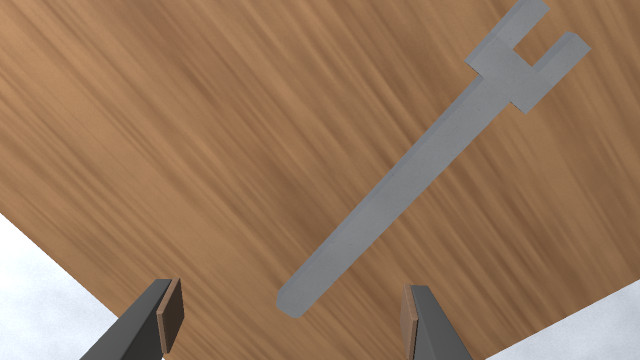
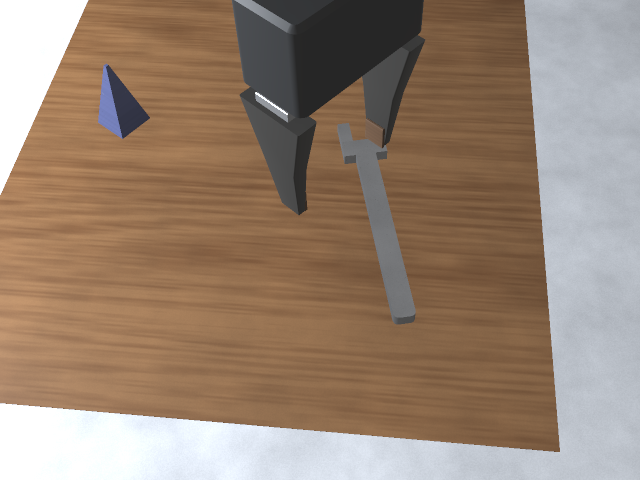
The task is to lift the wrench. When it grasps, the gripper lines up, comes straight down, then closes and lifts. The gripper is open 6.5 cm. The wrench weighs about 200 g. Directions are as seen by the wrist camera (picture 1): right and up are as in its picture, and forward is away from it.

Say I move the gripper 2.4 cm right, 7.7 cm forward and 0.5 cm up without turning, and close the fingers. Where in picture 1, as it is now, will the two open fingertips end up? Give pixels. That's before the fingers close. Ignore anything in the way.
[282, 245] and [426, 248]

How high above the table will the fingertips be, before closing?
1.5 cm

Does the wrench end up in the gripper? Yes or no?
No

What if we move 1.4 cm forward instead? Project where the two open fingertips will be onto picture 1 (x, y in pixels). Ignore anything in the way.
[195, 286] and [394, 291]

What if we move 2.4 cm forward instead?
[201, 281] and [390, 285]

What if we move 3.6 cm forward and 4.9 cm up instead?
[209, 141] and [385, 144]

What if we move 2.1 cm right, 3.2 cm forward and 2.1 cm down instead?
[265, 334] and [445, 338]

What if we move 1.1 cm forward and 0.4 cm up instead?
[192, 276] and [395, 281]

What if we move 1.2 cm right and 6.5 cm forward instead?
[251, 261] and [403, 264]
